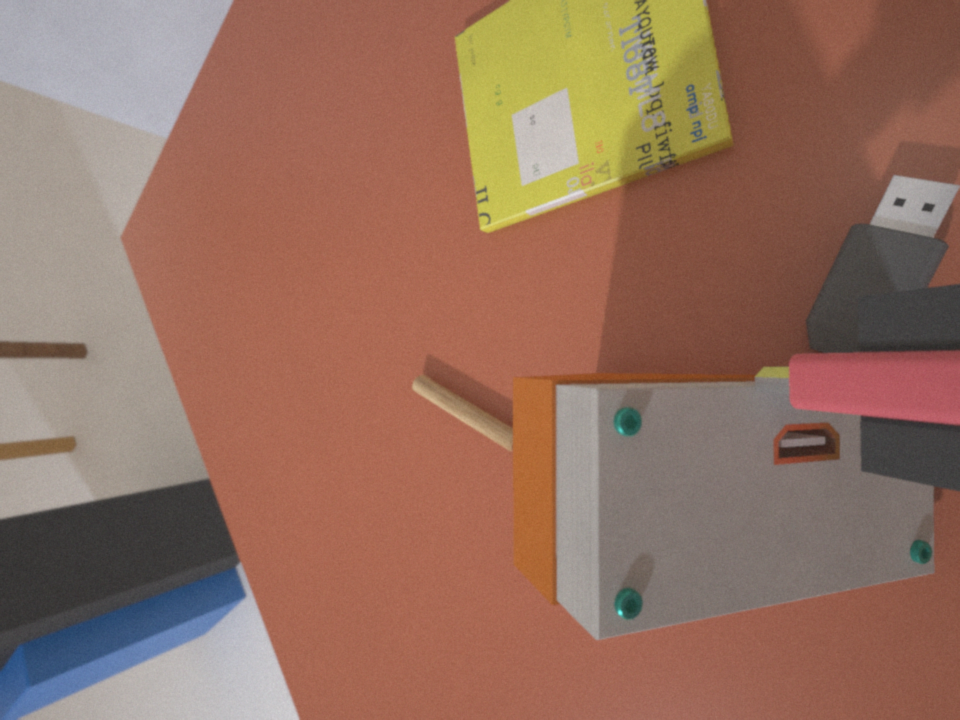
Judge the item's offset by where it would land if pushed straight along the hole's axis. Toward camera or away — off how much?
7.5 mm toward the camera.

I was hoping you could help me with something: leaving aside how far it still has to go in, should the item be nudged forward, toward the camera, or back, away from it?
back

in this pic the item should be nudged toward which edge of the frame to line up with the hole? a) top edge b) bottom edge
b

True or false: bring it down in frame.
True

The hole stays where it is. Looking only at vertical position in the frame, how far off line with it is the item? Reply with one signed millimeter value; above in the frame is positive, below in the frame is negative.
+11.6 mm
